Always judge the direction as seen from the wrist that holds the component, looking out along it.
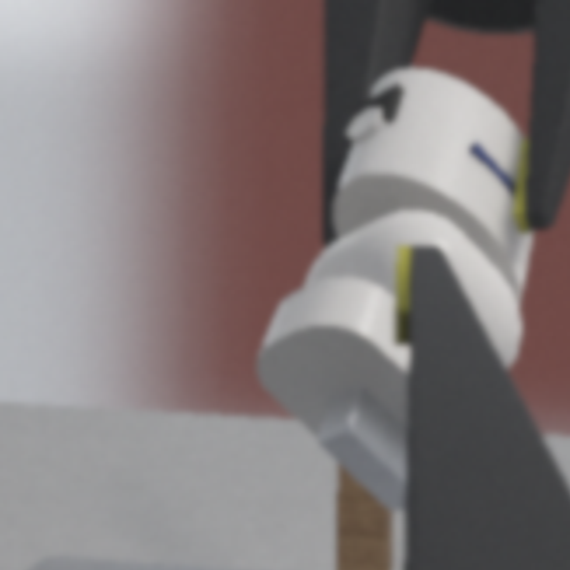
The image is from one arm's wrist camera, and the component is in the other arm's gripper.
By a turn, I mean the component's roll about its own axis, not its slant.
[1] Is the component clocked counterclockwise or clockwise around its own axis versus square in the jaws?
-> Clockwise
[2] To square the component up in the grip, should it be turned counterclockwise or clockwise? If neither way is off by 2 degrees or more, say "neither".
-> Counterclockwise
